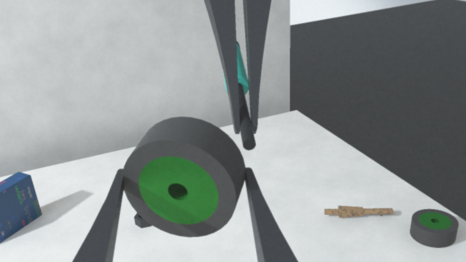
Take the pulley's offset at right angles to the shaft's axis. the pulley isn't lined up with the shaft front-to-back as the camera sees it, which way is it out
forward, toward the camera
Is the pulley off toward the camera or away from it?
toward
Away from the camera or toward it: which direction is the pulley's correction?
Away from the camera.
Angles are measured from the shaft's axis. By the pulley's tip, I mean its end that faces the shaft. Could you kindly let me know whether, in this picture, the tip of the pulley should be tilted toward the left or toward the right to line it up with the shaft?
The tip should be tilted toward the left.
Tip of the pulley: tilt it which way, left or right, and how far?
17° to the left
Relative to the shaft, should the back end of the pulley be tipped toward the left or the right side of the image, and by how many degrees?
Toward the right side, 17 degrees
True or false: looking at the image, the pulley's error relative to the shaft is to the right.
False
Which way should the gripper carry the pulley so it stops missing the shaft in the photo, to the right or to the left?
It should carry it to the right.
